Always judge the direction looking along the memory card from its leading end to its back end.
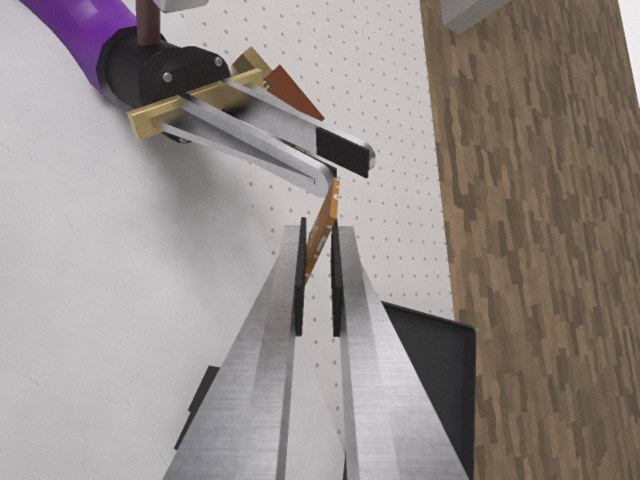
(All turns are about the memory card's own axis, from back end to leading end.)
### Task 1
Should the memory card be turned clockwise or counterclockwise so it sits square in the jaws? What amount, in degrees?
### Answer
Clockwise, 21 degrees
